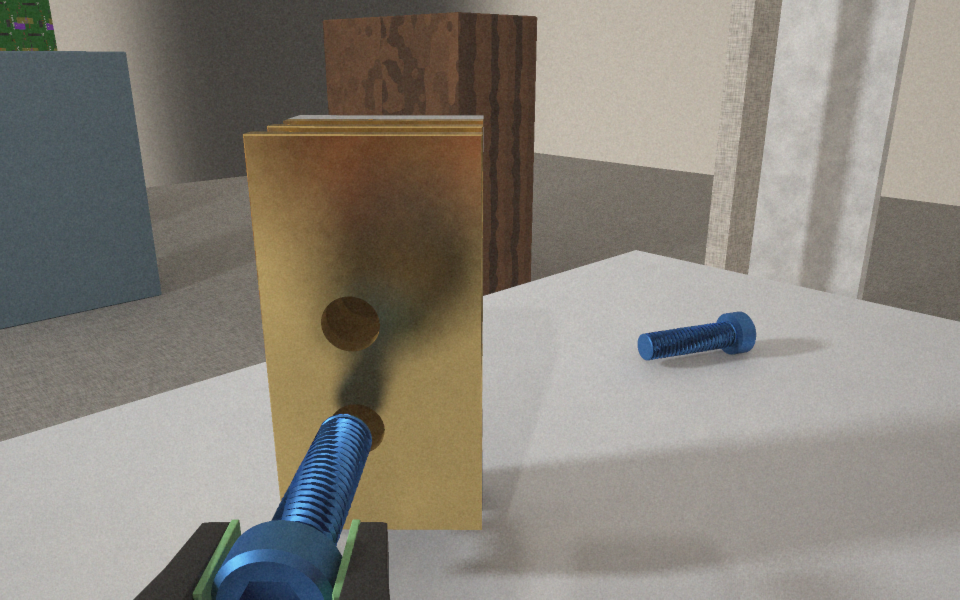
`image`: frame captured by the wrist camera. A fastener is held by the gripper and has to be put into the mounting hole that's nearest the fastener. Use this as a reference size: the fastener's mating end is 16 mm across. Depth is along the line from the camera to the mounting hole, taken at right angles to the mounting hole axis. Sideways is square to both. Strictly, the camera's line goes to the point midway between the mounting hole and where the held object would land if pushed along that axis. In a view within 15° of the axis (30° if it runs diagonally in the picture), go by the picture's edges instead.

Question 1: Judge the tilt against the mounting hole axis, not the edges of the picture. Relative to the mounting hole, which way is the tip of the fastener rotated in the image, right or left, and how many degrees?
Right, 2 degrees
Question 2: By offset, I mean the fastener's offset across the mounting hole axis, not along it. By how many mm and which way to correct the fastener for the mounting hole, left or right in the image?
2.3 mm right
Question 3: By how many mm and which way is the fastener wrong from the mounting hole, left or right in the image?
2.3 mm left
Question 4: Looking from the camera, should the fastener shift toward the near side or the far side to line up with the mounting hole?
Far side
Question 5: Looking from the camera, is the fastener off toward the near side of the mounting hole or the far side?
Near side
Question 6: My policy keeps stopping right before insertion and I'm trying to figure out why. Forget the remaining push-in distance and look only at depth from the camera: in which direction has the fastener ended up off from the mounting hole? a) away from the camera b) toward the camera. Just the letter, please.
b
